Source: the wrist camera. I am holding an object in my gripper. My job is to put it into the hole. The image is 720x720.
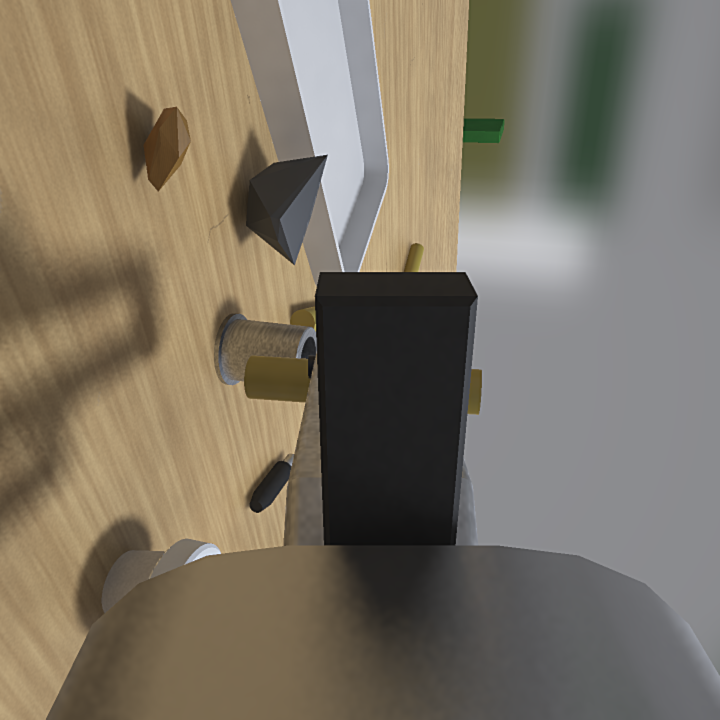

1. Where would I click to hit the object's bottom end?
(251, 377)
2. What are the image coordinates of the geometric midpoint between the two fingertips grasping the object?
(369, 378)
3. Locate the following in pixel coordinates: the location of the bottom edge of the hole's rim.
(305, 380)
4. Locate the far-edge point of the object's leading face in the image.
(257, 377)
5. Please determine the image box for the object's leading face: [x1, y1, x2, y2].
[244, 355, 258, 398]
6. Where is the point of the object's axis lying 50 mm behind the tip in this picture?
(427, 388)
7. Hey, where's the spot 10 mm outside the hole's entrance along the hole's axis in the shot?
(334, 361)
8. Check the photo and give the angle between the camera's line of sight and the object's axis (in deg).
72°
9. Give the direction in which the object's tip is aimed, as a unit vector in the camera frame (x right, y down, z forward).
[-0.99, -0.06, 0.13]
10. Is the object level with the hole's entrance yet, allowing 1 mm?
yes
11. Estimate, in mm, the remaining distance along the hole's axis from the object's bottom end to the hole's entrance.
1.0 mm
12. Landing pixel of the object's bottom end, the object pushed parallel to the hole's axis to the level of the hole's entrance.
(248, 376)
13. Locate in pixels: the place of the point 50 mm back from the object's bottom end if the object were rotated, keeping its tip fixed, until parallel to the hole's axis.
(424, 400)
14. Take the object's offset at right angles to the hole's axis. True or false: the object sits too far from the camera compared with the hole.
False
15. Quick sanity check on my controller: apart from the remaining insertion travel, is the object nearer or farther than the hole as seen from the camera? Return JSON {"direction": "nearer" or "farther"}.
{"direction": "nearer"}
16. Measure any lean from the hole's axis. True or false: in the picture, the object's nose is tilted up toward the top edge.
False
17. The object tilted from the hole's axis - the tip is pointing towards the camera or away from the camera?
towards
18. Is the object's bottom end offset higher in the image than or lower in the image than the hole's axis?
lower
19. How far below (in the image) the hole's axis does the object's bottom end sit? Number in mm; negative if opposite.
8.2
